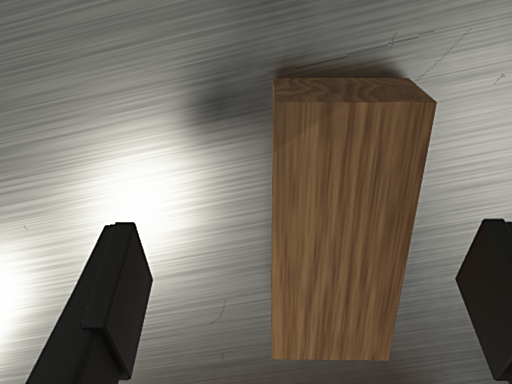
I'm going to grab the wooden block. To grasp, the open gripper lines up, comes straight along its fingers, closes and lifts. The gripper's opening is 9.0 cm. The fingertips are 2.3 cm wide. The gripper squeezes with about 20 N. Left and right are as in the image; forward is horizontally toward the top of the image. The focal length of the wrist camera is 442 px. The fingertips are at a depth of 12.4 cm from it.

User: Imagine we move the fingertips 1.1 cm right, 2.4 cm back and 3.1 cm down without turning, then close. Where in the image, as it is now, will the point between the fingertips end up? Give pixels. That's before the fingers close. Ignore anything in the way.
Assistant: (325, 254)

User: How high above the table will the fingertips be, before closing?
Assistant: 2.2 cm

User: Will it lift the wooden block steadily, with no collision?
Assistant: Yes

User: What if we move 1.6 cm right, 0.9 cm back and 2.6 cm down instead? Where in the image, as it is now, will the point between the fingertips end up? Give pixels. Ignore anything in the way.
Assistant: (343, 228)

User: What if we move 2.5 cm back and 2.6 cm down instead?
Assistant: (295, 264)
